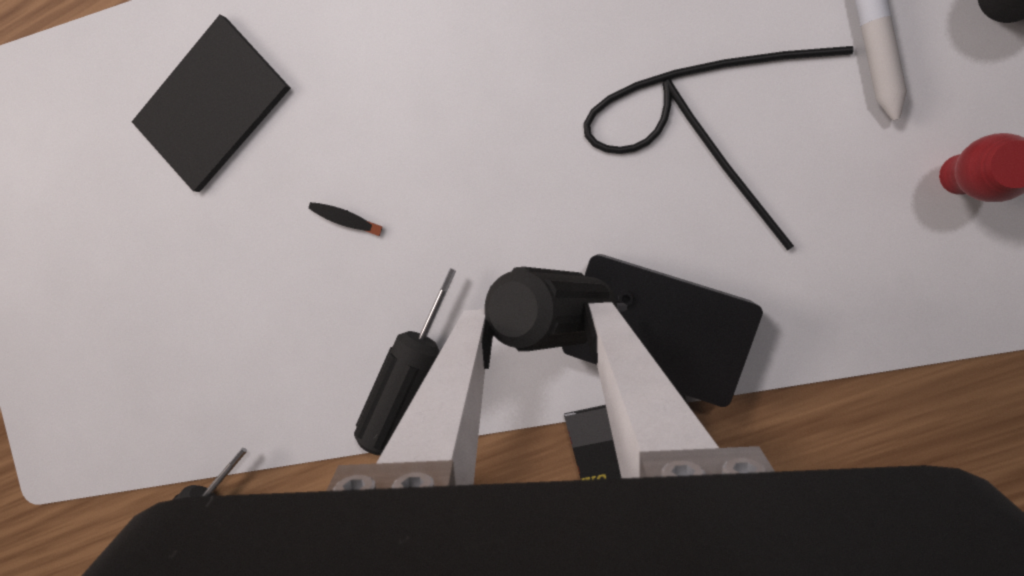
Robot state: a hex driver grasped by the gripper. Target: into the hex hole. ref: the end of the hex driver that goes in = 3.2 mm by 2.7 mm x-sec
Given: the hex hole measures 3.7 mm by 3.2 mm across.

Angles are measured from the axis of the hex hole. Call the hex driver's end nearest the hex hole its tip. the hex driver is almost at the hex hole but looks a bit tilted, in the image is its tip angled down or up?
its tip is angled down.

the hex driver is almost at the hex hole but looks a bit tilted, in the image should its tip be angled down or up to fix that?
its tip should be angled up.

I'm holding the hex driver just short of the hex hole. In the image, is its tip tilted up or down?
Down

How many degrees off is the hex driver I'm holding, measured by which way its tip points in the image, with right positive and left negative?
17°

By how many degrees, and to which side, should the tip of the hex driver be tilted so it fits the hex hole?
17° to the left

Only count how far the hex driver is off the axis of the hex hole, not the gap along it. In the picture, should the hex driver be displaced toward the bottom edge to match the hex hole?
No
